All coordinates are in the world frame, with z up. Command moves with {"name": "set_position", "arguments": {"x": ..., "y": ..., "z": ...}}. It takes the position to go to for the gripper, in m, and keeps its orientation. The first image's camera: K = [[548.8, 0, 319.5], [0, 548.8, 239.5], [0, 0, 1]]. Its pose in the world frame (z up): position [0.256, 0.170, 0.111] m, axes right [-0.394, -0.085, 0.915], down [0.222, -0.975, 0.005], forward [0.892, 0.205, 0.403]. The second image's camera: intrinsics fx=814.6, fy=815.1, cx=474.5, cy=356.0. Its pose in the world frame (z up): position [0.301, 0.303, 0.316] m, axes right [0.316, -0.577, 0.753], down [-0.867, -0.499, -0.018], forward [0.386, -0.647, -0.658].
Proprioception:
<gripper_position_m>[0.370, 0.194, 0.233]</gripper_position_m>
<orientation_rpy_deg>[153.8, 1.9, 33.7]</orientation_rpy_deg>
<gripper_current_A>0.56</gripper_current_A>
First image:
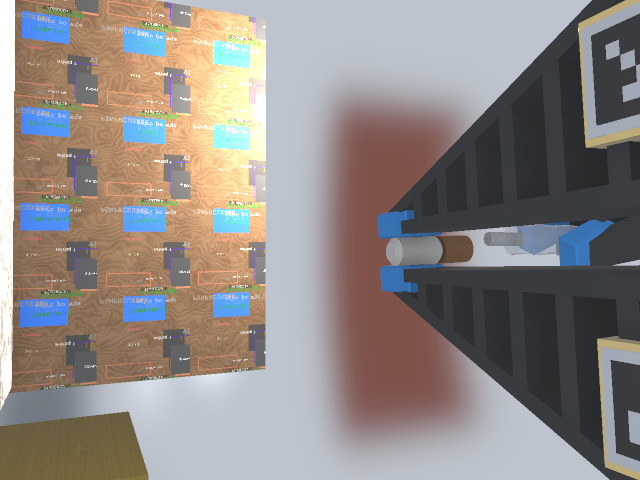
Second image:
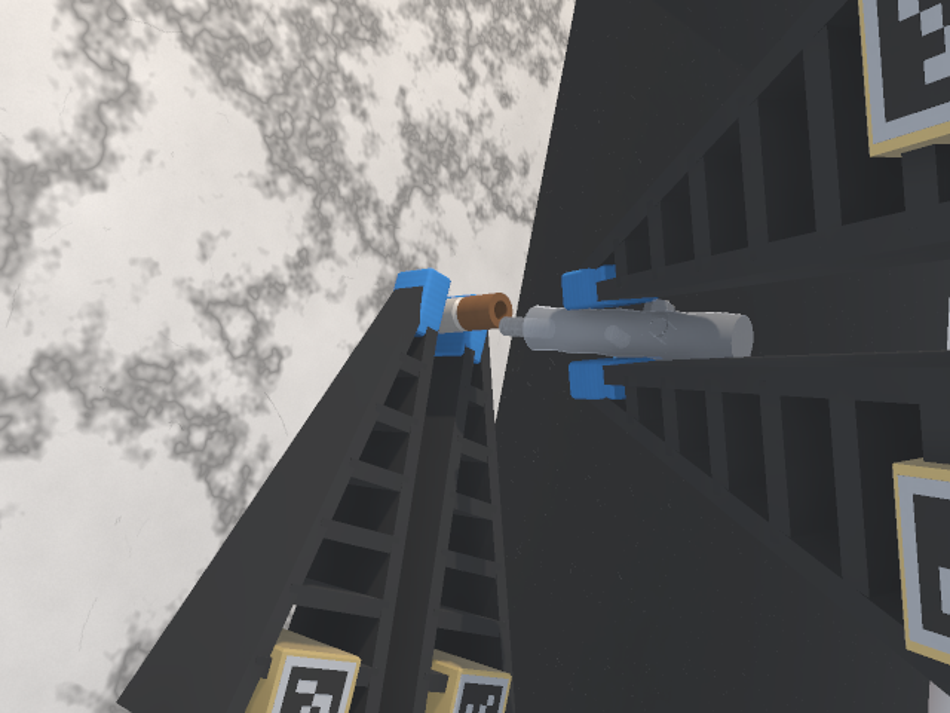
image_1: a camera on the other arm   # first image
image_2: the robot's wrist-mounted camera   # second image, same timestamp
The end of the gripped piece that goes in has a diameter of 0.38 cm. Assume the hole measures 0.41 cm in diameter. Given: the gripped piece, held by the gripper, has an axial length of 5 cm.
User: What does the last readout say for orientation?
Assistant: [153.8, 1.9, 33.7]
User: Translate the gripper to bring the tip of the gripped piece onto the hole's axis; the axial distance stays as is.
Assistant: {"name": "set_position", "arguments": {"x": 0.375, "y": 0.192, "z": 0.233}}
